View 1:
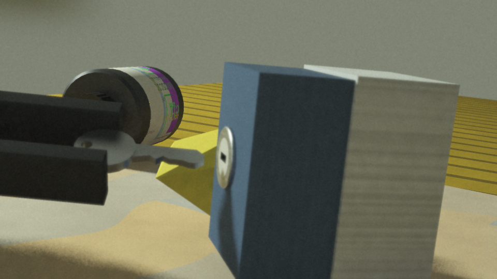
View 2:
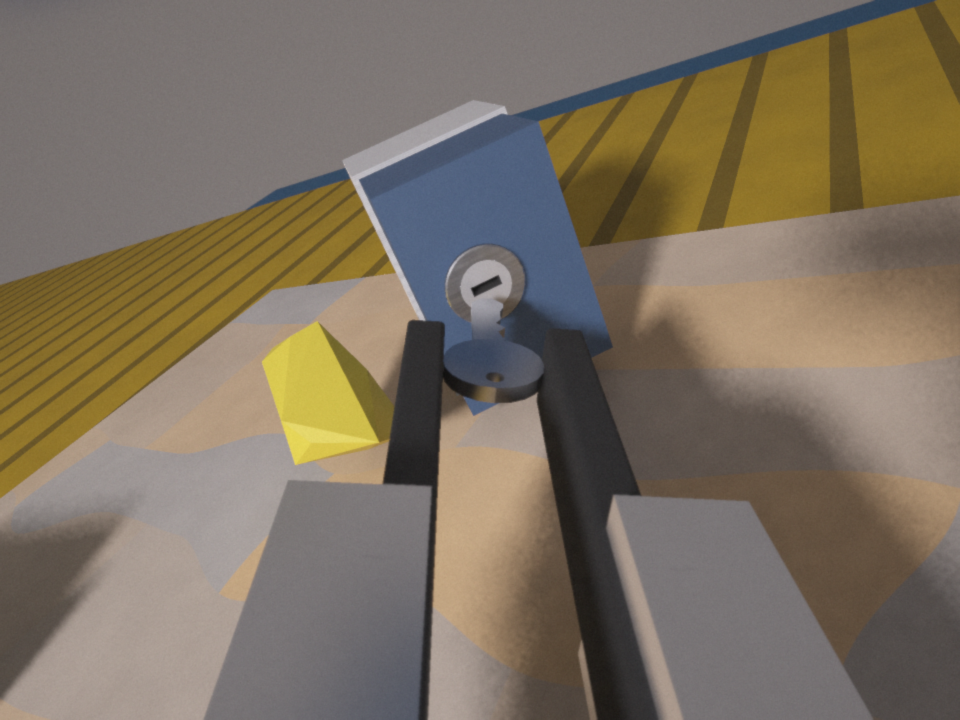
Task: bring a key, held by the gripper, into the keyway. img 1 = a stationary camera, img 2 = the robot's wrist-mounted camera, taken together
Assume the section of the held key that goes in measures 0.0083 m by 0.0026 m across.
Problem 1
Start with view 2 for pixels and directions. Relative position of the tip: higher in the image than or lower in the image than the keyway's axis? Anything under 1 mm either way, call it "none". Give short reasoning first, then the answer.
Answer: Tip at (487, 303), keyway at (486, 285)
Gap along the axis ≈ 6.4 mm
Pushed straight in, it lands at (480, 295)
Its miss has a component of 9.3 px down in the image
Scale that way ≈ 3.55 px/mm
Offset = 9.3 / 3.55 = 2.6 mm
So: Lower
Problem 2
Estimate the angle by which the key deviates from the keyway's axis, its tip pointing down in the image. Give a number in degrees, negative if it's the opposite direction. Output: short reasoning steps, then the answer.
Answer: Tip at (487, 303)
30 mm back along its center line: (491, 357)
If it were straight, that would be at (522, 345)
The difference has a component of 10.3 px down in the image
At about 4.14 px/mm, that's 10.3 / 4.14 = 2.5 mm
Its rear end leans asin(2.5 / 30) = 5° that way, so its tip points up in the image
So: -5
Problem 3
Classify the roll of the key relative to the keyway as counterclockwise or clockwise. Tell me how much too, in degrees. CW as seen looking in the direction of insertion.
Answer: Clockwise, 26 degrees
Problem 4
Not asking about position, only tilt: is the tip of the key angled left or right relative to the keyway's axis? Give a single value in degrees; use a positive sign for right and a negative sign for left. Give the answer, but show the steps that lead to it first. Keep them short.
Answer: Tip at (487, 303)
30 mm back along its center line: (491, 357)
If it were straight, that would be at (522, 345)
The difference has a component of 29.3 px left
At about 4.33 px/mm, that's 29.3 / 4.33 = 6.8 mm
Its rear end leans asin(6.8 / 30) = 13° that way, so its tip points right
So: 13
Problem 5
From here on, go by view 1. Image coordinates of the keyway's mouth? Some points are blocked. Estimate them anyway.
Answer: (223, 157)
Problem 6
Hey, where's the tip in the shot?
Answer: (204, 160)
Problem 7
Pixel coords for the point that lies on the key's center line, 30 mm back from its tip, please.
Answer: (120, 152)
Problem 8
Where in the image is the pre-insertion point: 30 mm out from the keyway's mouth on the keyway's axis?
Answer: (139, 153)
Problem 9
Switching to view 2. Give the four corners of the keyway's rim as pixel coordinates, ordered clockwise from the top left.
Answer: (470, 288), (498, 274), (502, 283), (474, 297)
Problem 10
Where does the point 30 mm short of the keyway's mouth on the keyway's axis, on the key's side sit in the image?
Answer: (520, 323)
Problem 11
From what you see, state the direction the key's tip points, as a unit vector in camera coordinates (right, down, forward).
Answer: [-0.03, -0.48, 0.88]
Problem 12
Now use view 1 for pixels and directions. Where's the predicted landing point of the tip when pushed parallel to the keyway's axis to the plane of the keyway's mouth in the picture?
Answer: (221, 160)
